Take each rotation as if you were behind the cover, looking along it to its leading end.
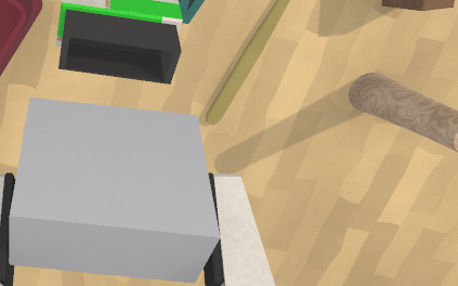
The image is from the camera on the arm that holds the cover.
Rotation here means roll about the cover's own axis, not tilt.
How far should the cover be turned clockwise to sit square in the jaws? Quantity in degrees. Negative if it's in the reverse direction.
-9
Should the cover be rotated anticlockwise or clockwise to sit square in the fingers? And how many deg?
9 degrees anticlockwise
